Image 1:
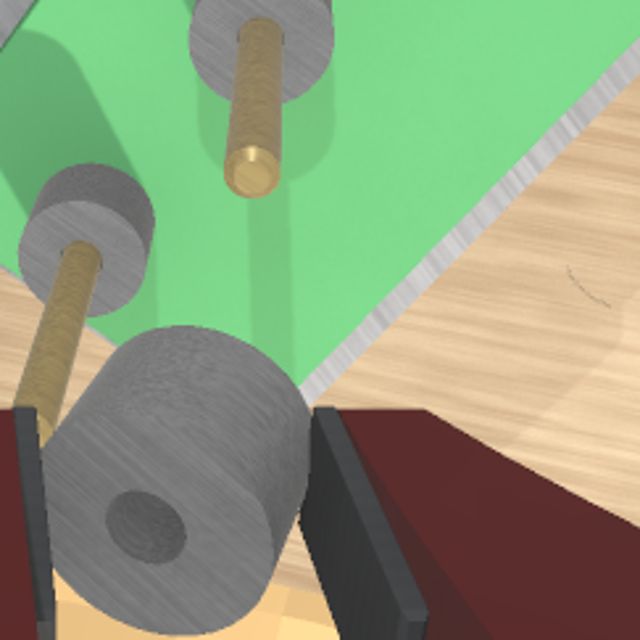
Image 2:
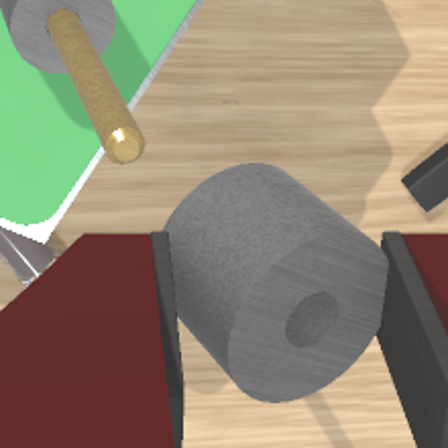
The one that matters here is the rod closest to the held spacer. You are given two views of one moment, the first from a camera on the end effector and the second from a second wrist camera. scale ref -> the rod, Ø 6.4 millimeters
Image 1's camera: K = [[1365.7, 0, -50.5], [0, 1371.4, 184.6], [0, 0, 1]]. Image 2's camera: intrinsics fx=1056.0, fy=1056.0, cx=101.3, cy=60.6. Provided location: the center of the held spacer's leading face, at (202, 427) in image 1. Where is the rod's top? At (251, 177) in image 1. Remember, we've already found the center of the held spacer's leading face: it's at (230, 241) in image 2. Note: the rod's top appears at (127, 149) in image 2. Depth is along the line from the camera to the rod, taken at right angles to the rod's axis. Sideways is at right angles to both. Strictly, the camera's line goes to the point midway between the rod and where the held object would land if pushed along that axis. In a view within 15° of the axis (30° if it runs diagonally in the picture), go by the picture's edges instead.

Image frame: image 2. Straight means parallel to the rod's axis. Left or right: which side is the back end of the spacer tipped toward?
Right
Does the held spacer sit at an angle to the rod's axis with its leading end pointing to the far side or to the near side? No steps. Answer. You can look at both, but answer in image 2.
near side
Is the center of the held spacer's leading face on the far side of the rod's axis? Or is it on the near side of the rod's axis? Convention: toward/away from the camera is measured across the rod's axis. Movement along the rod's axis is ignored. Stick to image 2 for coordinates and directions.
near side
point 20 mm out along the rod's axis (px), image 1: (246, 255)
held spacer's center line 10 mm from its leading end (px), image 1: (167, 487)
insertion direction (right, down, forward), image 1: [0.22, -0.40, 0.89]
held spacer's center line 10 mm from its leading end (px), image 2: (279, 288)
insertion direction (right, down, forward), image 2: [-0.22, -0.40, 0.89]
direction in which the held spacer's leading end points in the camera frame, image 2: [-0.44, -0.38, 0.82]
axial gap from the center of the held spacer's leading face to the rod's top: 38.6 mm
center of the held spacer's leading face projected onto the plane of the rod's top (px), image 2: (145, 98)
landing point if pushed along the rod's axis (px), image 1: (221, 242)
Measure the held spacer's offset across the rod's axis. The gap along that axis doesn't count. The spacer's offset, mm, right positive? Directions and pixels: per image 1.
-2.8 mm
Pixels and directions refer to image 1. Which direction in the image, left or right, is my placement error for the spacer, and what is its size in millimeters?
Left, 2.8 mm
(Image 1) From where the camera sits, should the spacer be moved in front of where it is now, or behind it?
in front
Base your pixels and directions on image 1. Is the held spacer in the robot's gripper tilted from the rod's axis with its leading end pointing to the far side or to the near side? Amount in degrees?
0°
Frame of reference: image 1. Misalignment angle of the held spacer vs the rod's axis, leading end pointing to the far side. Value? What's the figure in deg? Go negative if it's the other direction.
0
